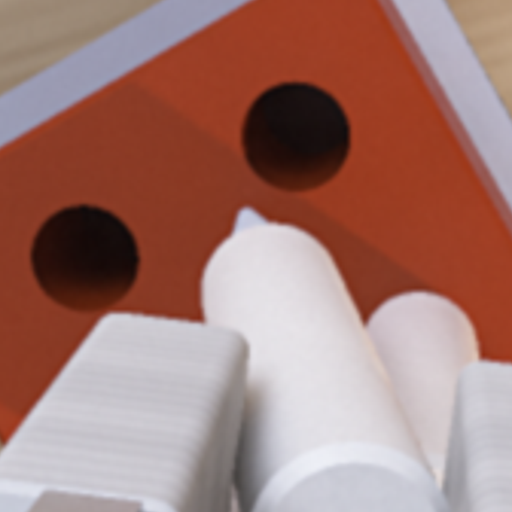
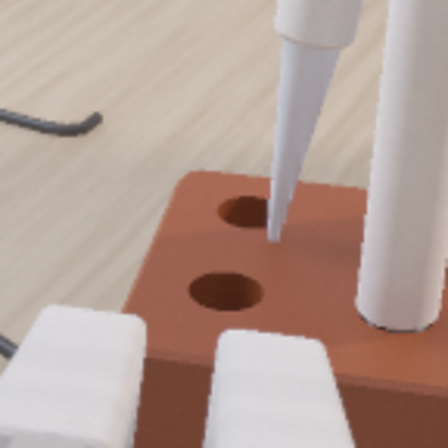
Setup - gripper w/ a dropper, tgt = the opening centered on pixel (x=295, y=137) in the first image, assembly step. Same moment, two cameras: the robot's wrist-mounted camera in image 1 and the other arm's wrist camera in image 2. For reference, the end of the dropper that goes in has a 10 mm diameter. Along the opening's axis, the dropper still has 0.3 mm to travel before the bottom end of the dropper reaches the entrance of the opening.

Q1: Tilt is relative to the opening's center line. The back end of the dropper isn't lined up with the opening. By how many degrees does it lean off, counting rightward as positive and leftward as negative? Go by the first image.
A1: +8°

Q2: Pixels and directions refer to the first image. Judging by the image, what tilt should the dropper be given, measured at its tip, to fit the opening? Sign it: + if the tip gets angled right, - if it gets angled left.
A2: 8°

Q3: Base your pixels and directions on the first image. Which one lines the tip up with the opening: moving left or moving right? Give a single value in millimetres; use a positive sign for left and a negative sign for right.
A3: -5.6

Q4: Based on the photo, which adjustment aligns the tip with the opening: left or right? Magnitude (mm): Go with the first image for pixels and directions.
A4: right, 5.6 mm

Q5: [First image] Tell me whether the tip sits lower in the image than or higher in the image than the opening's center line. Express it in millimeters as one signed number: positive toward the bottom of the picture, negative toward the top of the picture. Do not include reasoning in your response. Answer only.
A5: 9.2

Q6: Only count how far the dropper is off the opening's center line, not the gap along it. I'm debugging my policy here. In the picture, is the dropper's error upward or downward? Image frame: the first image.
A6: Downward

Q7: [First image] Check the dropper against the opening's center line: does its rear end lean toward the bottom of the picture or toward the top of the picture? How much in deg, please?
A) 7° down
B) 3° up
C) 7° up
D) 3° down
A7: D
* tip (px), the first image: (247,217)
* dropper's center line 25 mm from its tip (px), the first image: (262,264)
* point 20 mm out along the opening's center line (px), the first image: (284,158)
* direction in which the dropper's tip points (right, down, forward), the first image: [-0.12, -0.26, 0.96]
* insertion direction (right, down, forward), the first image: [0.02, -0.21, 0.98]
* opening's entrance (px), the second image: (251,212)
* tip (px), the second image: (272,239)
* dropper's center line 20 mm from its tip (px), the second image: (294,133)
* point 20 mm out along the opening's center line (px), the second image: (257,111)
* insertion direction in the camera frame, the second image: [-0.04, 0.84, 0.54]
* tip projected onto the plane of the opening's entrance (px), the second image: (272,240)
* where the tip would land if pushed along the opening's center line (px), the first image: (247,216)
